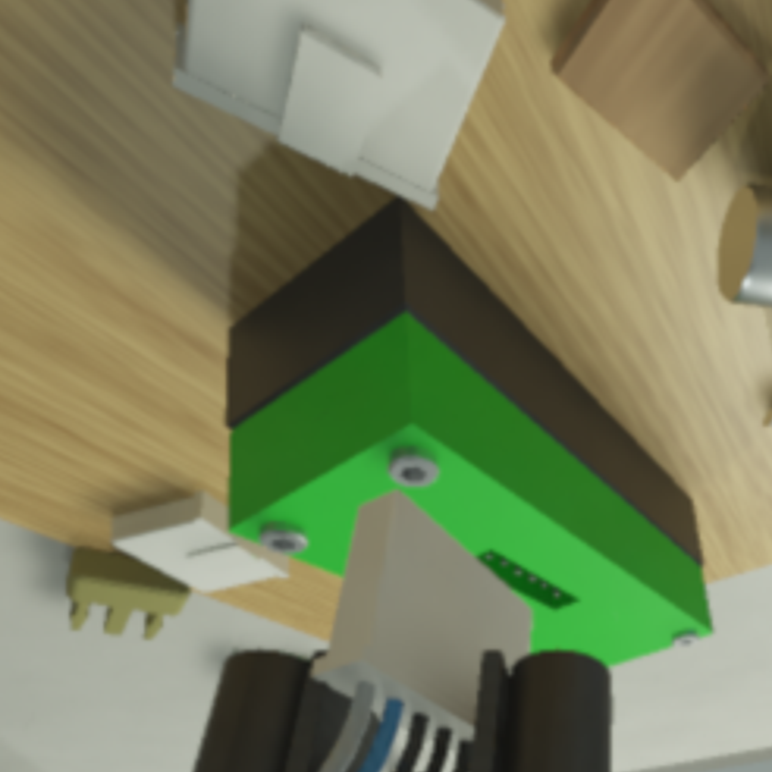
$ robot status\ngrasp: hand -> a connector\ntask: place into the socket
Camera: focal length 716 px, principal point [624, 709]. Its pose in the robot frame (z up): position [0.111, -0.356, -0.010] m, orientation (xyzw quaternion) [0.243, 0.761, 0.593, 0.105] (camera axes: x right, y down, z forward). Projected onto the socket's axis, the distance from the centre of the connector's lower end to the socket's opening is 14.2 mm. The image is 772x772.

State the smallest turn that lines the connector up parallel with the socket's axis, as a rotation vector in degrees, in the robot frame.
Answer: [-13, -1, 0]

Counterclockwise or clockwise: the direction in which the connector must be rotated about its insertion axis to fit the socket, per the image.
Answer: counterclockwise

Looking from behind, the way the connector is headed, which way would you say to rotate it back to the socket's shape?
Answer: Counterclockwise.

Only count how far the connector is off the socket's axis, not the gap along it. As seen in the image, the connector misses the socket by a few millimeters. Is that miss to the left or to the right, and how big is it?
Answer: To the left, 11 mm

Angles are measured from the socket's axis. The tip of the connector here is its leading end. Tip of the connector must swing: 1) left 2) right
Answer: 1

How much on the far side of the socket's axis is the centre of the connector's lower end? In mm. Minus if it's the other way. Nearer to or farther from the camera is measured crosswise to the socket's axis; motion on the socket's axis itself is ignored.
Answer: -35

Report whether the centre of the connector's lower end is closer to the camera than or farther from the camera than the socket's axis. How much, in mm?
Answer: 35 mm closer

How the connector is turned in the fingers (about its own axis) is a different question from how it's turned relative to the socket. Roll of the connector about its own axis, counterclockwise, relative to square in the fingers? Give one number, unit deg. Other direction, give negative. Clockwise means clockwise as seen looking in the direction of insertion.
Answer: 28

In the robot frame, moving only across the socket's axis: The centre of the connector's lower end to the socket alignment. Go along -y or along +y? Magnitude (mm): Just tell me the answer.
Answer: 35 mm +y

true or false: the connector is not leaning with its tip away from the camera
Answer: false

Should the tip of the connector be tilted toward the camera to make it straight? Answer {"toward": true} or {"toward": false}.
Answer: {"toward": true}

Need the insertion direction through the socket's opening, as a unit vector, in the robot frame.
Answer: [0.00, 0.00, -1.00]

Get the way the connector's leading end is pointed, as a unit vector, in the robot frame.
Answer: [-0.02, 0.22, -0.97]

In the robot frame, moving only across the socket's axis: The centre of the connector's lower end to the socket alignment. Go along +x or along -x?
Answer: +x
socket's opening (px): [526, 583]
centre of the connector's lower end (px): [454, 562]
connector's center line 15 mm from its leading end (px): [441, 658]
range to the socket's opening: 13.9 cm
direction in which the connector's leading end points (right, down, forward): [0.00, -0.89, 0.45]
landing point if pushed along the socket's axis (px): [448, 471]
